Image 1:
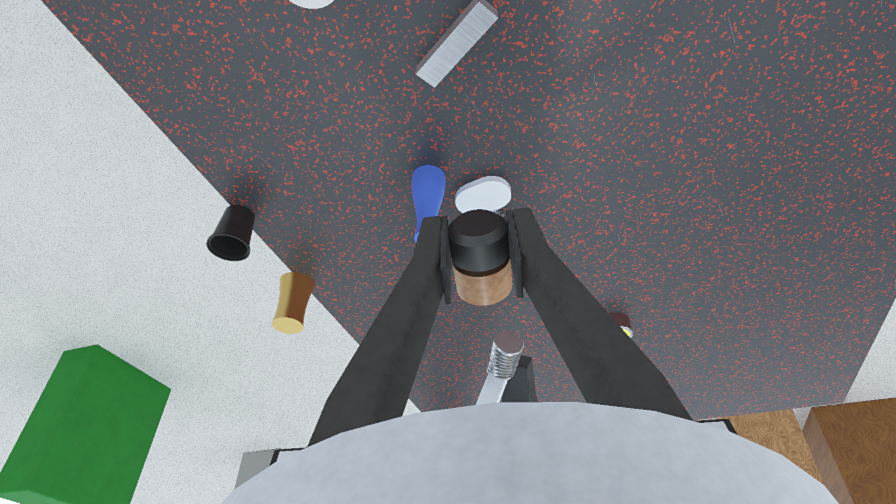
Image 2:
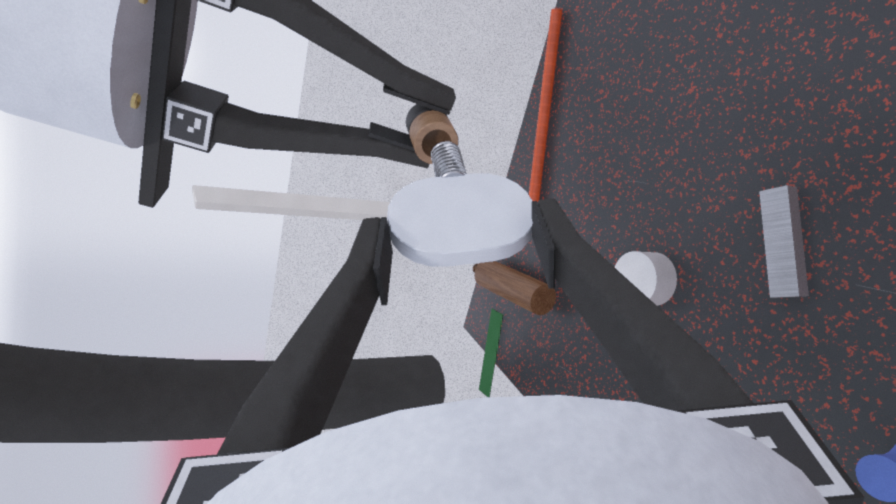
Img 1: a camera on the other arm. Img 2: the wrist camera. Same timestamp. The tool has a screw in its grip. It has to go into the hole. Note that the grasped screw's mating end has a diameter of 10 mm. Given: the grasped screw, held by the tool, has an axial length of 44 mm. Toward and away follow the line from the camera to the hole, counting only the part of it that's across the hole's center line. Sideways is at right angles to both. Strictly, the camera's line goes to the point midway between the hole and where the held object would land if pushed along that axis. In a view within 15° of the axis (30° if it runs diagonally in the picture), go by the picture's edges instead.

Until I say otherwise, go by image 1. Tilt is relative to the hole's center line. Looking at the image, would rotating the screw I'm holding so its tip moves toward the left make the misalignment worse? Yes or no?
No
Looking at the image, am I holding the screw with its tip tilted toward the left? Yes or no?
No
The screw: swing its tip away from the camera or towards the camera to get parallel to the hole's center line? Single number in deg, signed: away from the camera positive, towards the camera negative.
4
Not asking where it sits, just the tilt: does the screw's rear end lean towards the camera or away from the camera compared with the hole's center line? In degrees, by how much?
4 deg away
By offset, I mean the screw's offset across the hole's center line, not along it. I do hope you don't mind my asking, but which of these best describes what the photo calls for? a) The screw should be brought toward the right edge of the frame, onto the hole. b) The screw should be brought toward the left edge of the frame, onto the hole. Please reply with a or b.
b
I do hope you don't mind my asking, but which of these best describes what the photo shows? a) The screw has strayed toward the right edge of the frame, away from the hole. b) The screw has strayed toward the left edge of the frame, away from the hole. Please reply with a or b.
a
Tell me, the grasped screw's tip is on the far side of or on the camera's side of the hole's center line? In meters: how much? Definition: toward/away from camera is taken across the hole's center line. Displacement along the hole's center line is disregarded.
0.003 m to the camera's side
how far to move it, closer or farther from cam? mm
farther, 3 mm
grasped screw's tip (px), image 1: [509, 342]
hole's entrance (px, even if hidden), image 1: [484, 286]
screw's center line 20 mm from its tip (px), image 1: [497, 378]
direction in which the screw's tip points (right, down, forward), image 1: [0.13, -0.74, -0.67]
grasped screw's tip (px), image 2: [445, 152]
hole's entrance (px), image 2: [436, 143]
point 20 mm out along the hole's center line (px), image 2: [447, 168]
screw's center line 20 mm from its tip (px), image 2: [455, 195]
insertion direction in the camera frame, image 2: [-0.20, -0.57, 0.80]
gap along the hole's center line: 0.022 m
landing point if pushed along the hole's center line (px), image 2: [433, 127]
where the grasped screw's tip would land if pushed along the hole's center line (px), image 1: [504, 292]
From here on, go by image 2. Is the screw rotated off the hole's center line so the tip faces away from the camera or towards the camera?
towards
